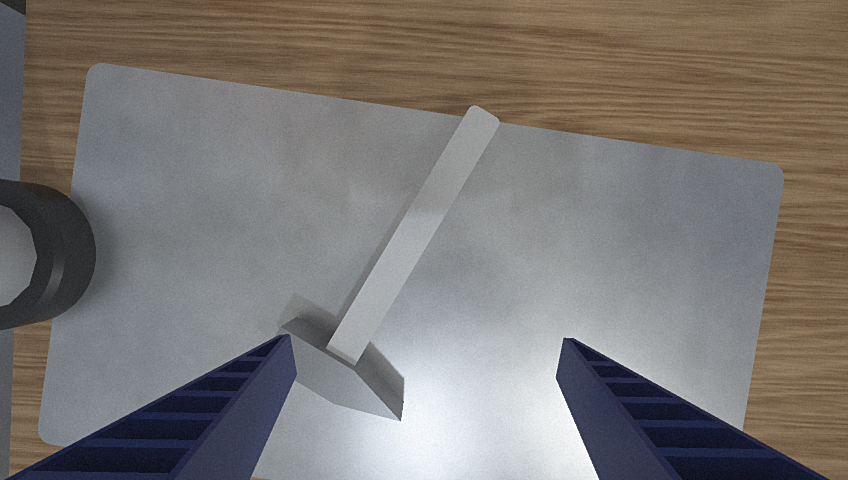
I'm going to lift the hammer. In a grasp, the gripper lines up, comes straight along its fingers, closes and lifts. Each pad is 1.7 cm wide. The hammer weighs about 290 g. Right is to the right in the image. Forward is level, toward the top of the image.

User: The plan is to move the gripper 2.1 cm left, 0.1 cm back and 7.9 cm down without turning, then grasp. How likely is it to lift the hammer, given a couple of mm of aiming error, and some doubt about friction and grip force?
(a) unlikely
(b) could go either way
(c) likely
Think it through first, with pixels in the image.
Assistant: Open fingertips: [315, 306] and [468, 308]
Their height above the table: 0.9 cm
Way in: a finger hits the hammer at [296, 336].
Answer: a

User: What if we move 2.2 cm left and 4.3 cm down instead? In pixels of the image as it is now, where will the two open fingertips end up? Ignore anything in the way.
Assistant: [286, 321] and [476, 323]

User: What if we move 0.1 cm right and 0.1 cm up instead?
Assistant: [296, 356] and [564, 359]
